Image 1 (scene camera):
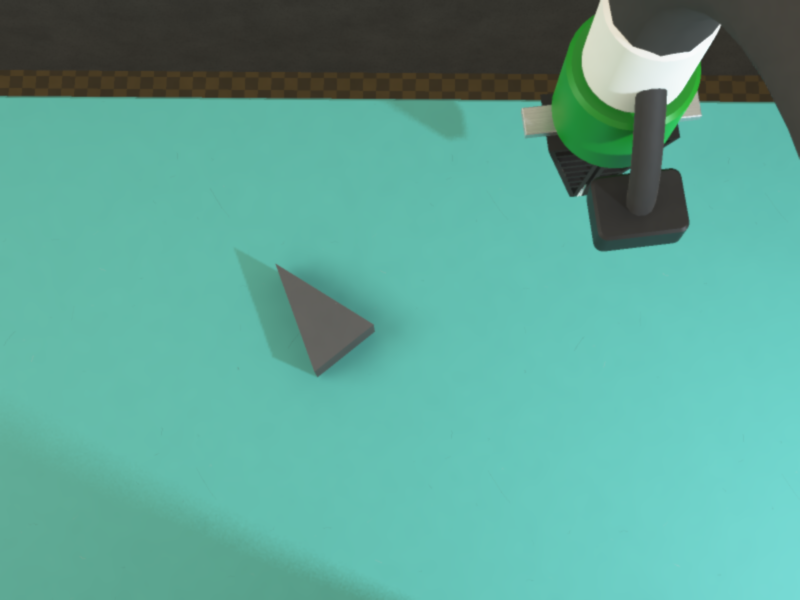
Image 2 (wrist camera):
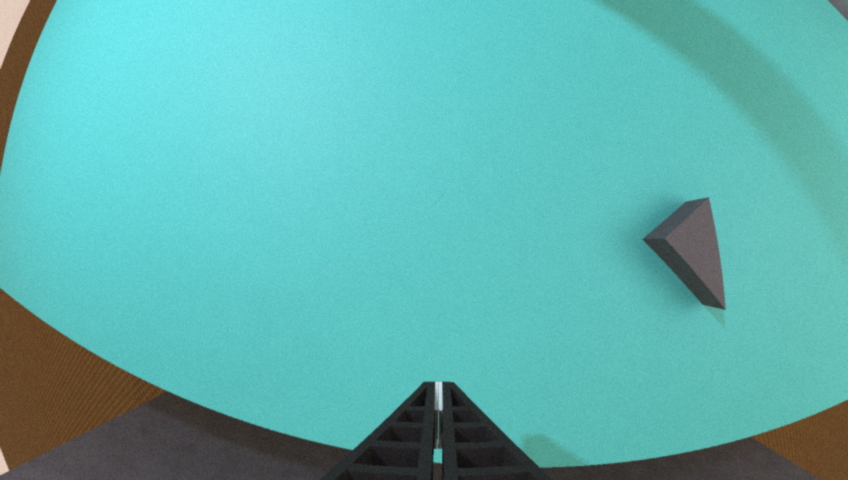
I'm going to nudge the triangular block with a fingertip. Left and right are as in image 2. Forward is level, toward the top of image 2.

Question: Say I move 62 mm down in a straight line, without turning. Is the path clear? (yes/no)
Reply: yes
